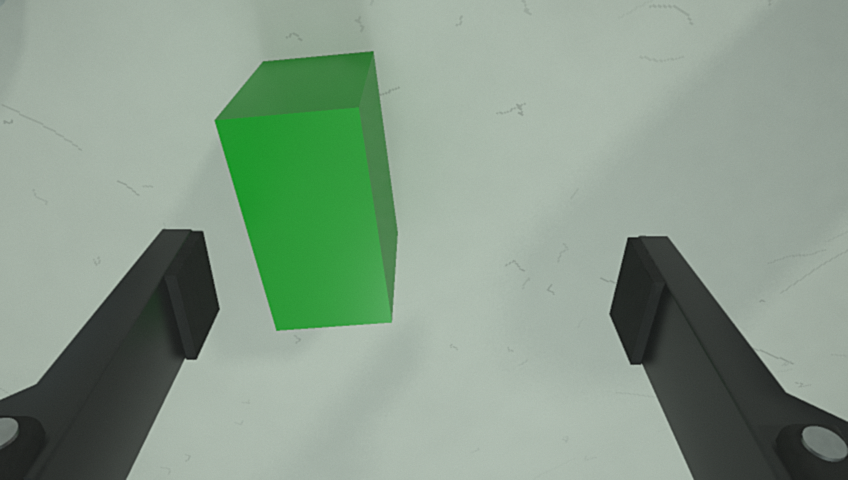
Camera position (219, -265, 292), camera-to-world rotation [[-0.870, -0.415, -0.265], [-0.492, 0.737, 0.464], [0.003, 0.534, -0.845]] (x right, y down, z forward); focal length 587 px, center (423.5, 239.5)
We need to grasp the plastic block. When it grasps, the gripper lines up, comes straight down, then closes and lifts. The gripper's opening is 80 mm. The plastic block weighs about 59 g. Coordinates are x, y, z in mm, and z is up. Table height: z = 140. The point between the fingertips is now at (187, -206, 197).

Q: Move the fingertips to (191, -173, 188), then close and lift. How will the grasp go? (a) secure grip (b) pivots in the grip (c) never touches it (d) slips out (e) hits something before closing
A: c
